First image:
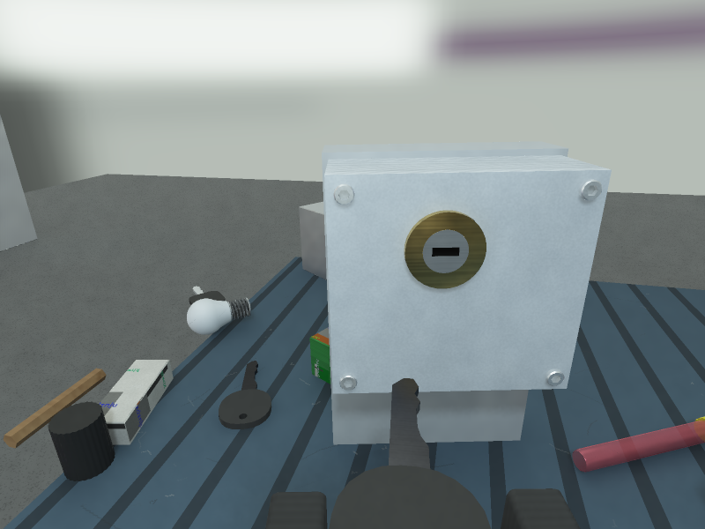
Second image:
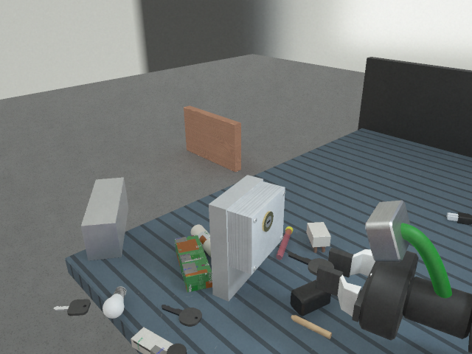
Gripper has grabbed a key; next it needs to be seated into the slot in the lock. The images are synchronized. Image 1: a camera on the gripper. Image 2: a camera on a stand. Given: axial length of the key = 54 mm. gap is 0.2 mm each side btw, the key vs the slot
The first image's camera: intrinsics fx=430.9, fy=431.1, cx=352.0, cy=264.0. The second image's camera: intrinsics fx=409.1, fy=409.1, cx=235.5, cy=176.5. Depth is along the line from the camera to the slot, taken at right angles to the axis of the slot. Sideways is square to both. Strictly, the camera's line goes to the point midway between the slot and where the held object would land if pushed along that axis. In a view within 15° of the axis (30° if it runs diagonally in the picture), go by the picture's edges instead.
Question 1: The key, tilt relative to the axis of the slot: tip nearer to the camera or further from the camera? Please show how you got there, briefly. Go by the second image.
If it were straight, the key would be seen about 72° from end-on
It's seen about 66° from end-on
Its back end leans 72 - 66 = 6° nearer to the camera, so its tip points further from the camera
=> further
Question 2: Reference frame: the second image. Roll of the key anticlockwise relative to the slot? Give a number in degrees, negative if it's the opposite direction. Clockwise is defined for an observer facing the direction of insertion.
-1
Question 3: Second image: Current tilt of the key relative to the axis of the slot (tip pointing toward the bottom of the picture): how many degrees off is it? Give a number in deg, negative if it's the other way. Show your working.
Tip at (288, 253)
30 mm back along its center line: (311, 263)
If it were straight, that would be at (313, 261)
The difference has a component of 2.2 px toward the bottom of the picture
At about 0.94 px/mm, that's 2.2 / 0.94 = 2.3 mm
Its back end leans asin(2.3 / 30) = 4° that way, so its tip points toward the top of the picture
=> -4
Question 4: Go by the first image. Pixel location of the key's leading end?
(408, 382)
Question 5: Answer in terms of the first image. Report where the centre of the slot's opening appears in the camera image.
(445, 251)
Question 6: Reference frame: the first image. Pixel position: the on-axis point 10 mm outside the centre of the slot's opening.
(453, 264)
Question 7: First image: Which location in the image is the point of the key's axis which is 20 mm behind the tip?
(408, 442)
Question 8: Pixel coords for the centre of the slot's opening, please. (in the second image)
(268, 221)
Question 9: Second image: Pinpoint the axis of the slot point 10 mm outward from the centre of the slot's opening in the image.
(276, 224)
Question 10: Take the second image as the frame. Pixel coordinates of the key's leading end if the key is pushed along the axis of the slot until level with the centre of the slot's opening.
(262, 244)
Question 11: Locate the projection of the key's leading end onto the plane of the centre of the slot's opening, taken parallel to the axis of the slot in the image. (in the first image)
(394, 318)
